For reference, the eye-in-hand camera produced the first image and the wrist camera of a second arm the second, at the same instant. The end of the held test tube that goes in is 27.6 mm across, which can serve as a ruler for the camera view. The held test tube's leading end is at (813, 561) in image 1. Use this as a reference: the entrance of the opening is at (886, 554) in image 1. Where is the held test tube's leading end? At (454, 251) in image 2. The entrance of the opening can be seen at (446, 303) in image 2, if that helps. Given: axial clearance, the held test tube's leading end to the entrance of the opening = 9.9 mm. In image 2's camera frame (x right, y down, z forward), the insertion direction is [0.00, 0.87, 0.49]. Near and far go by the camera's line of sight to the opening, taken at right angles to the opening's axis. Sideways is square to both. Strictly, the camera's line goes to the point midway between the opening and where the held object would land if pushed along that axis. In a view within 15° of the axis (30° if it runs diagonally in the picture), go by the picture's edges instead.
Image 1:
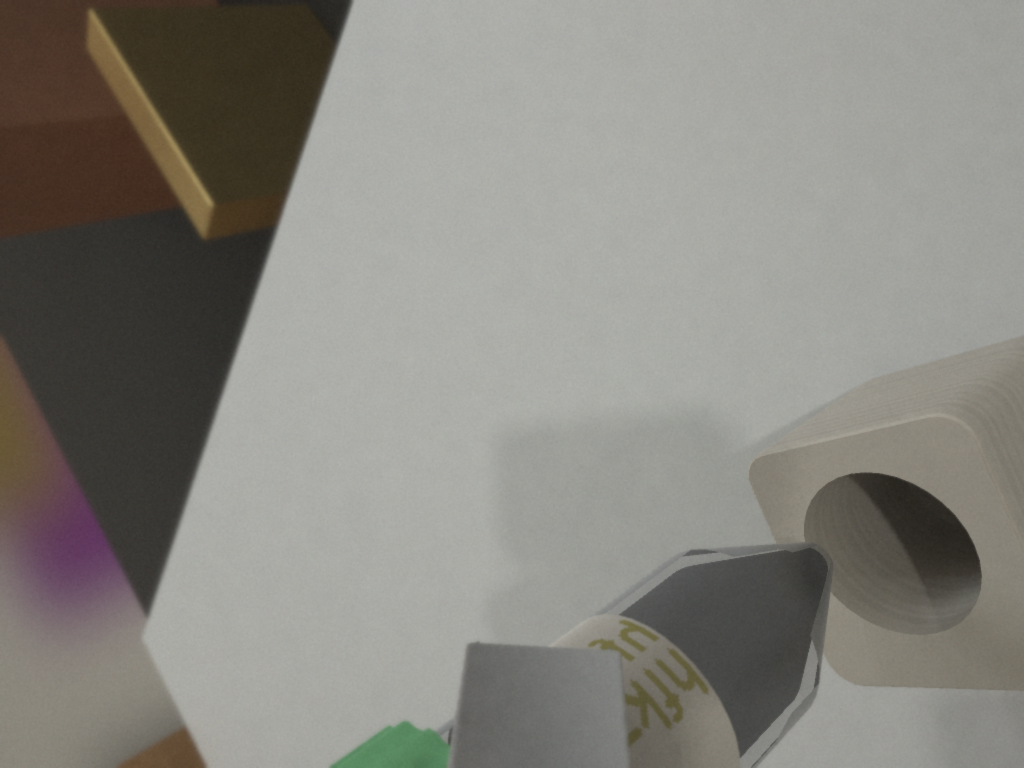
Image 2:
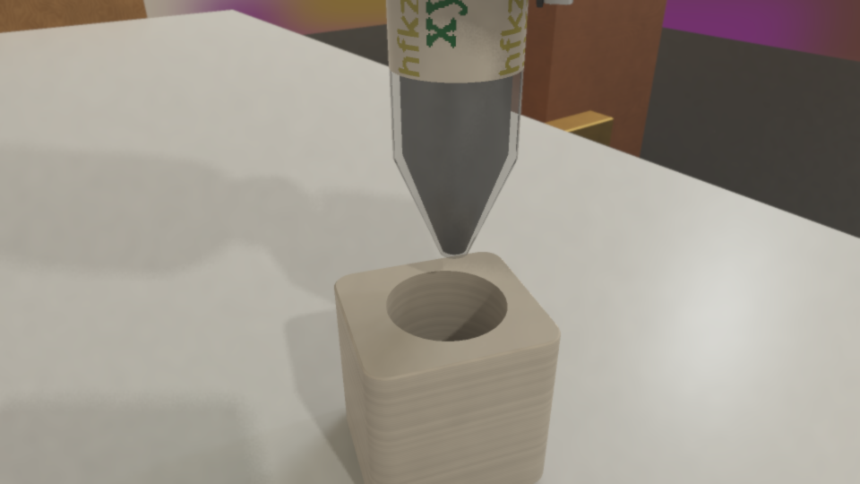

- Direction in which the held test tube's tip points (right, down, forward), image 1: [0.72, -0.31, 0.62]
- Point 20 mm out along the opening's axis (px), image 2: (447, 229)
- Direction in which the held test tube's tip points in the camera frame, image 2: [0.01, 0.87, 0.49]
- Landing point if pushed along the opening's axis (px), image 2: (453, 285)
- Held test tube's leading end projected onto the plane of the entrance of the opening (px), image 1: (841, 536)
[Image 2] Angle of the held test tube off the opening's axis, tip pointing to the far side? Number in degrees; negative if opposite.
0
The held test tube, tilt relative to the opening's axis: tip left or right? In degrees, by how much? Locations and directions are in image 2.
0 degrees
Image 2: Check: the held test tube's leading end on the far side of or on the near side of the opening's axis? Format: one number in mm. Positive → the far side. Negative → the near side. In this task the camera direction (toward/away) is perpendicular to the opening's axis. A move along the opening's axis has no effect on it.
7.5
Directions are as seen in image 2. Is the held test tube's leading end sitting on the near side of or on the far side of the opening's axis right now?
Far side
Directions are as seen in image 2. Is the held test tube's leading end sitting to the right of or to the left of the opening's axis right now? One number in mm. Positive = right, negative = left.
1.6
